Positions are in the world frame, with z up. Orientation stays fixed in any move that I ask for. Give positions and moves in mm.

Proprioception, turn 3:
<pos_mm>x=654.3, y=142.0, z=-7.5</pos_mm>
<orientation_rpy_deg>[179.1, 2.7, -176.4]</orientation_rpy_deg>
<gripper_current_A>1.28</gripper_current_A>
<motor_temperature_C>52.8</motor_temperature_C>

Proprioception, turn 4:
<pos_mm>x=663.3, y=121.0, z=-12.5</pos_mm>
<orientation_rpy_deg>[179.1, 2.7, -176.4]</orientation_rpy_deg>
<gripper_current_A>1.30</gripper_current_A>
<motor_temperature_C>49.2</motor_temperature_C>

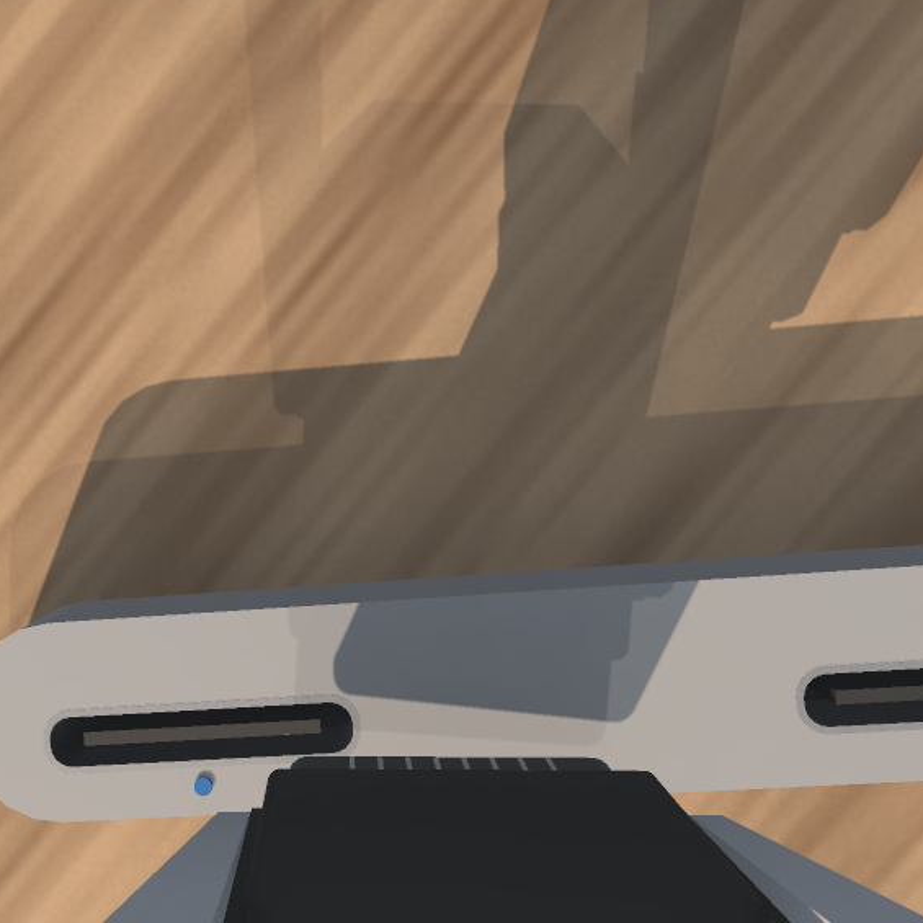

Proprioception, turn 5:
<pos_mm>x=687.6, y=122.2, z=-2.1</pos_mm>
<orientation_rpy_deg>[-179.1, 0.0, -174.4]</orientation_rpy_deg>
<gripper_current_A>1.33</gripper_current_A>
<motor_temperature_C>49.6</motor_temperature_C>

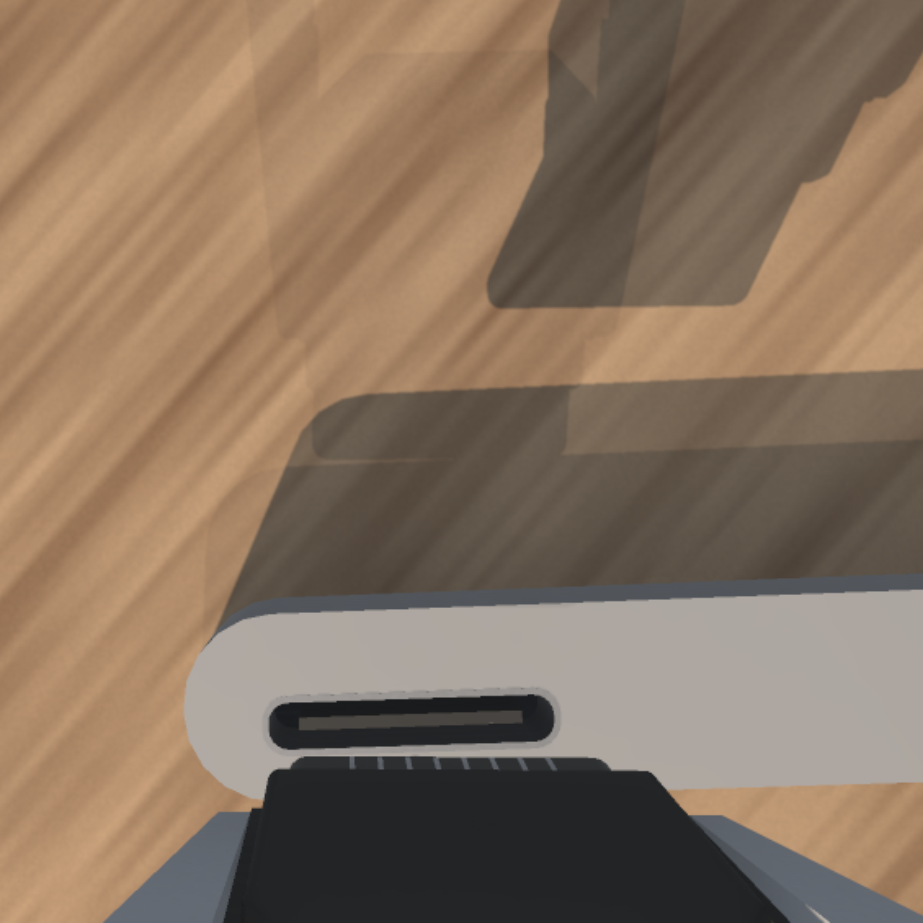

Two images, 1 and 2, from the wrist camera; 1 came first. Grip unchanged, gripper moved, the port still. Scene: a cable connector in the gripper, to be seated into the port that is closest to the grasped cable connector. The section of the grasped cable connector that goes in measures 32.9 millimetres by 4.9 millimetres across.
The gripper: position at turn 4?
x=663.3, y=121.0, z=-12.5

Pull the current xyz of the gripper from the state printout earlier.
x=687.6, y=122.2, z=-2.1
